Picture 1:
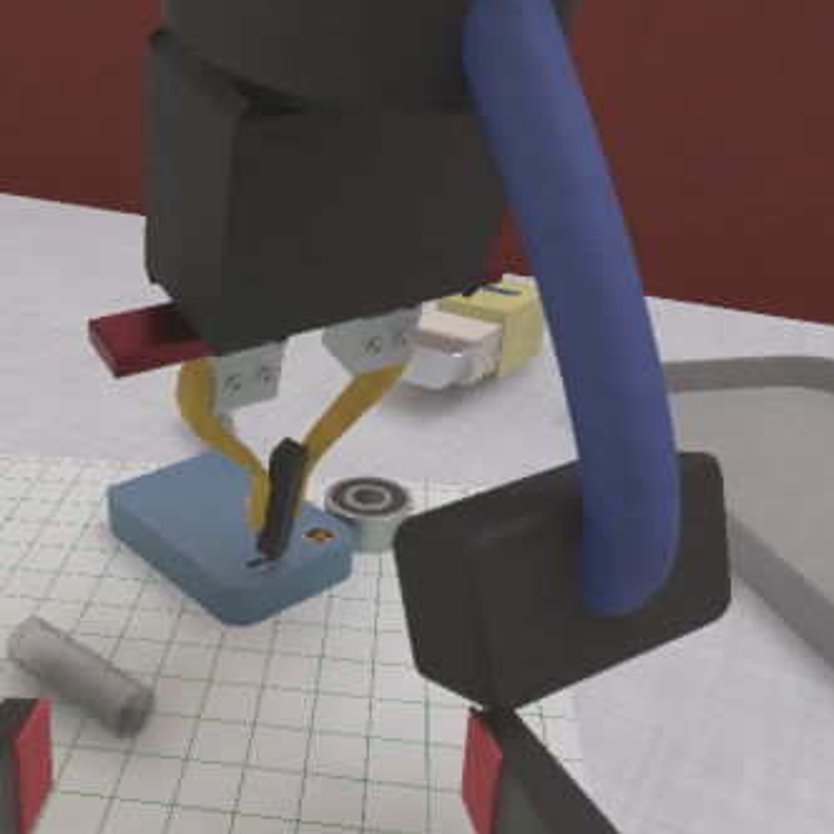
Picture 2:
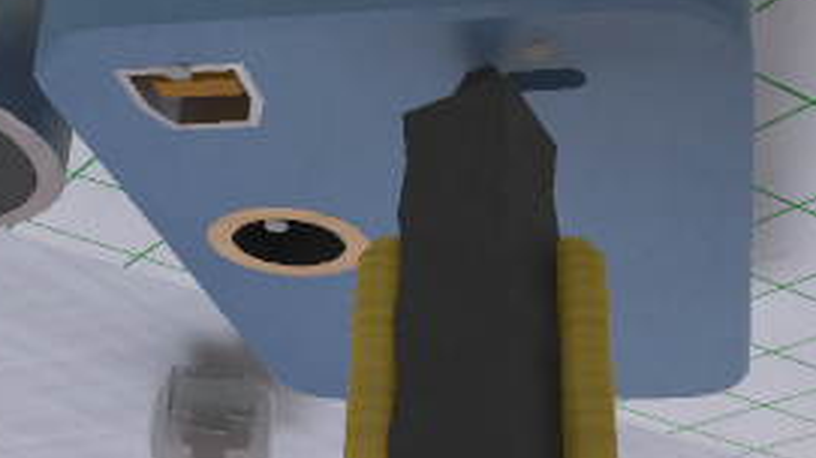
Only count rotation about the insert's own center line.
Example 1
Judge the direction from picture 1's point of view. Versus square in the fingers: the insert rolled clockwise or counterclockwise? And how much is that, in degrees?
27° counterclockwise
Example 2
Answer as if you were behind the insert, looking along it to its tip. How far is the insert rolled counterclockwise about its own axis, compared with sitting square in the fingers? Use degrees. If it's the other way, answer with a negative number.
27
